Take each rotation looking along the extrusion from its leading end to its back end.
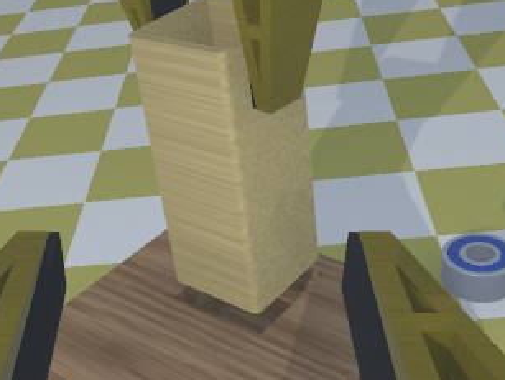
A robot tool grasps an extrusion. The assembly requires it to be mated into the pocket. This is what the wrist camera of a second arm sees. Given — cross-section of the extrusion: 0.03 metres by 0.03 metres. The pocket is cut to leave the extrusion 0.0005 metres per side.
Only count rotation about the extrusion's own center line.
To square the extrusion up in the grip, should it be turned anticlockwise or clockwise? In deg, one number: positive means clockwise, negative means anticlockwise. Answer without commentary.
-7.9
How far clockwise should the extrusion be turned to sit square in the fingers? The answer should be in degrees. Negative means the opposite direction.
-7.9
